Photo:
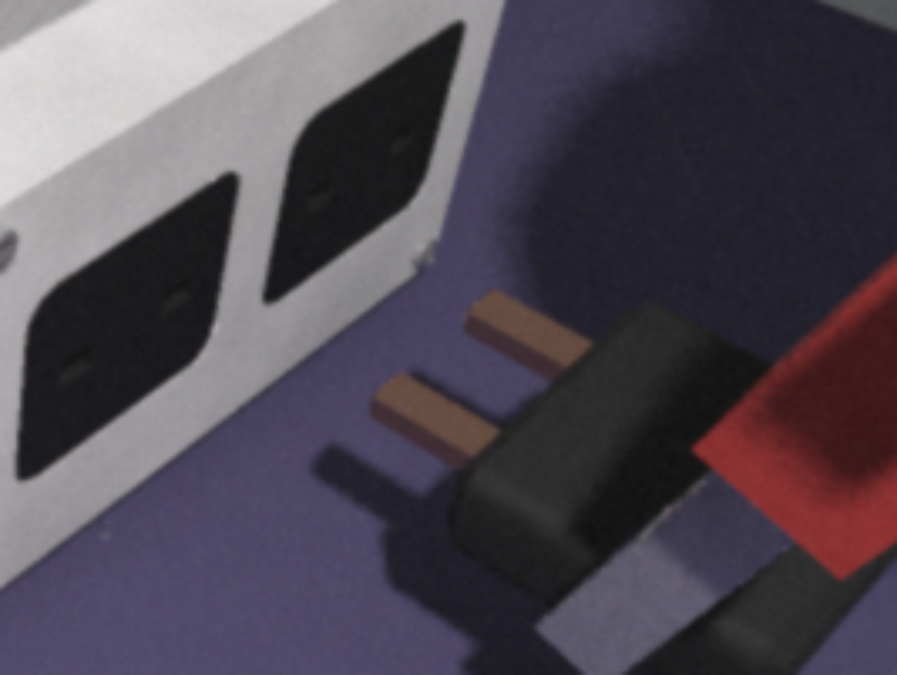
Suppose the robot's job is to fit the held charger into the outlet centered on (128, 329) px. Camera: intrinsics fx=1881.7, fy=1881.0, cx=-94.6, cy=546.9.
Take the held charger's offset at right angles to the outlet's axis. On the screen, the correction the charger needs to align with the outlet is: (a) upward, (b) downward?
(b) downward

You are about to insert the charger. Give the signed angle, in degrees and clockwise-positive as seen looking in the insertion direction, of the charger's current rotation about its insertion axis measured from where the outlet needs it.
-6°

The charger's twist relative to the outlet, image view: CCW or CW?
CCW

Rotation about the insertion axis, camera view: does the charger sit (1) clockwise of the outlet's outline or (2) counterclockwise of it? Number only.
2

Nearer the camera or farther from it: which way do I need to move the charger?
Nearer the camera.

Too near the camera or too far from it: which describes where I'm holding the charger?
Too far from it.

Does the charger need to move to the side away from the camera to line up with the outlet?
No
